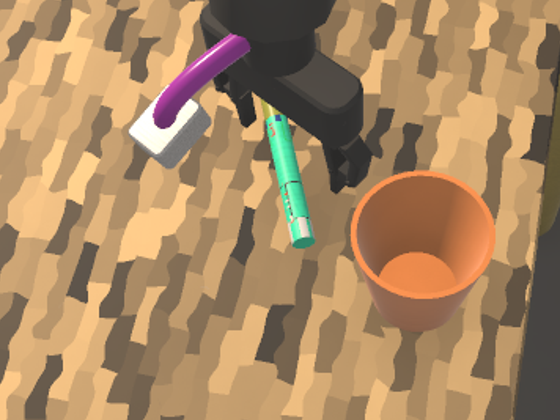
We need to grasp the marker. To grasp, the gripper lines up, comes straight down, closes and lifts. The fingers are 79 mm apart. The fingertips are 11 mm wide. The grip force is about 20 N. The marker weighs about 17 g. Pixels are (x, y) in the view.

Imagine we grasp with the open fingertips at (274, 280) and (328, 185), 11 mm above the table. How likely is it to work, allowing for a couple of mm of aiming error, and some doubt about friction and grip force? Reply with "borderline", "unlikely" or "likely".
borderline
